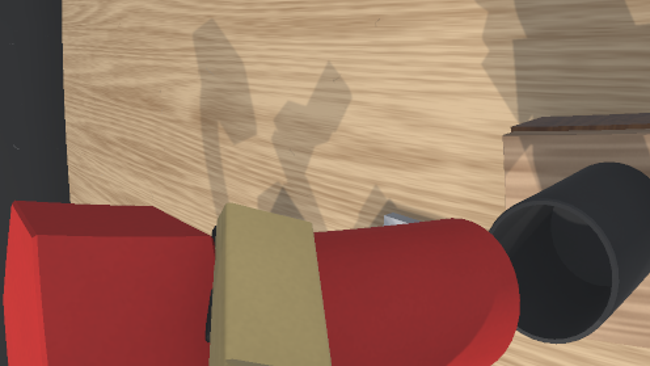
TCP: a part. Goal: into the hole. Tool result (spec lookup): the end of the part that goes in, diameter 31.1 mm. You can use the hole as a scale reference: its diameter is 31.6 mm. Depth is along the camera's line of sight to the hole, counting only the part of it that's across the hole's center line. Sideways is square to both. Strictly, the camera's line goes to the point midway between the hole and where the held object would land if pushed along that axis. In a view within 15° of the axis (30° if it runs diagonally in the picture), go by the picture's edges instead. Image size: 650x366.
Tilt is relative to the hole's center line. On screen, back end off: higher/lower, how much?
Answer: Higher, 11°
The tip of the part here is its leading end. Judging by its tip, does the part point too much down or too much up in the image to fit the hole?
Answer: down
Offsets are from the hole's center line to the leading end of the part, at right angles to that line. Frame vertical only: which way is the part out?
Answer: Toward the top
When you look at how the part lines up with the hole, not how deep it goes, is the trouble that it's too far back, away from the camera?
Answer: Yes
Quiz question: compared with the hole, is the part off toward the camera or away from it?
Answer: Away from it
